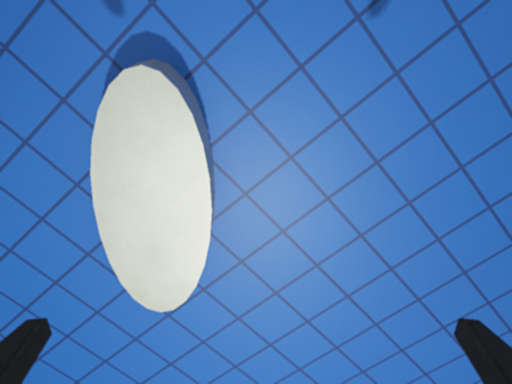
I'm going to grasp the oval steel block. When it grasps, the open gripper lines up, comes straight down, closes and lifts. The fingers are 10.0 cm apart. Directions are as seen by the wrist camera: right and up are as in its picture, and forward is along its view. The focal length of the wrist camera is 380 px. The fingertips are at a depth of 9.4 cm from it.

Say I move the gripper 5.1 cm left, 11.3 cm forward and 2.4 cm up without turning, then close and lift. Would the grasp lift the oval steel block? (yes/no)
yes

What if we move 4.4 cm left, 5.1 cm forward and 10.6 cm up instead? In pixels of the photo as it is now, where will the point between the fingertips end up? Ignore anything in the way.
[139, 1]

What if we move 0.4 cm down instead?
[253, 339]

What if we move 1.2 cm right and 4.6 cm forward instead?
[285, 280]

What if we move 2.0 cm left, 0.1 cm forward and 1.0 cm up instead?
[175, 283]
